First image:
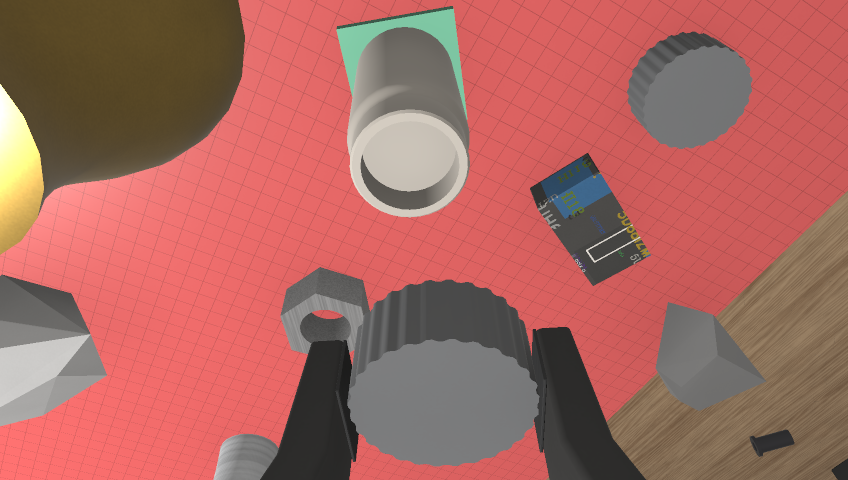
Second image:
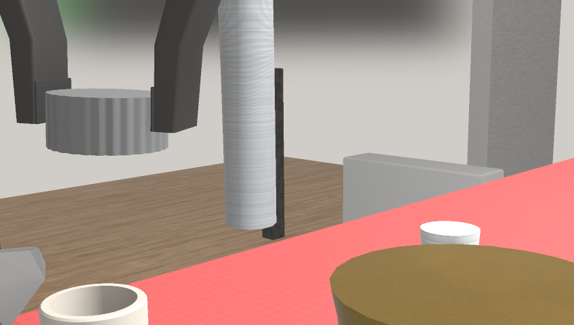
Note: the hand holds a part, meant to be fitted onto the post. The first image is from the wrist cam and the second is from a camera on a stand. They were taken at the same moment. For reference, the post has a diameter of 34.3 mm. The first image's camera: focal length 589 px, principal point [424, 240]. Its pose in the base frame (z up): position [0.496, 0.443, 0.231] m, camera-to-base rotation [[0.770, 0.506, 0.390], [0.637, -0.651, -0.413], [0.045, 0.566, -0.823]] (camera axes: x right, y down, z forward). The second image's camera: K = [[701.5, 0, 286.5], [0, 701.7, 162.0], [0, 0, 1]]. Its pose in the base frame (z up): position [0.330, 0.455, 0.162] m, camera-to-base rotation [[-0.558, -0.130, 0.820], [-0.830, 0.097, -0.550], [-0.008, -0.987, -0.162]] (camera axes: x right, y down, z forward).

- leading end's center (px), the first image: [441, 346]
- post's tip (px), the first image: [410, 167]
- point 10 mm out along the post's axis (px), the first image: [411, 184]
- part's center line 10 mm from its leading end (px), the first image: [442, 378]
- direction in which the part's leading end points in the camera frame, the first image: [0.00, -0.57, 0.82]
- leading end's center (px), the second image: [108, 146]
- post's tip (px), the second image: [93, 300]
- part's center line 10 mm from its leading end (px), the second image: [108, 117]
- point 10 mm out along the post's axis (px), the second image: [92, 270]
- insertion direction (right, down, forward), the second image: [0.01, 0.99, 0.16]
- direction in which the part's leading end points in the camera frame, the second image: [-0.04, 0.98, 0.17]
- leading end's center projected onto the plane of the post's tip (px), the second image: [114, 275]
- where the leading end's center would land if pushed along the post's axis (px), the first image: [430, 236]
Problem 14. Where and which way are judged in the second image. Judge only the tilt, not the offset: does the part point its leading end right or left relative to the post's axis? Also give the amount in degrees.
2.3 degrees left
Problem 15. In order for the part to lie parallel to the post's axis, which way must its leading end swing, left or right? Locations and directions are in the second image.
right
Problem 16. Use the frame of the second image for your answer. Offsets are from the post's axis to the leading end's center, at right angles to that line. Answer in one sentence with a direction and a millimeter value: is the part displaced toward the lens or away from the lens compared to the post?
It is displaced 23.4 mm away from the lens.
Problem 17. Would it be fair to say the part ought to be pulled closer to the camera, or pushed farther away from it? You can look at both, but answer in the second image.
pulled
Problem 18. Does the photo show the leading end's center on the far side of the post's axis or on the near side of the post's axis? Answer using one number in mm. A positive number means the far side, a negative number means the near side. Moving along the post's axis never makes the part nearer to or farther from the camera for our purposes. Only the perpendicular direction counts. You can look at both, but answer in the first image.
24.2
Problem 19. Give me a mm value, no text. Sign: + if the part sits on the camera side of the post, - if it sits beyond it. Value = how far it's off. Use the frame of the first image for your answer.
-24.2
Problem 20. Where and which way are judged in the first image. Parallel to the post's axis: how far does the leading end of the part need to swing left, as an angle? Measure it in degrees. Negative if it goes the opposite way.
2.6
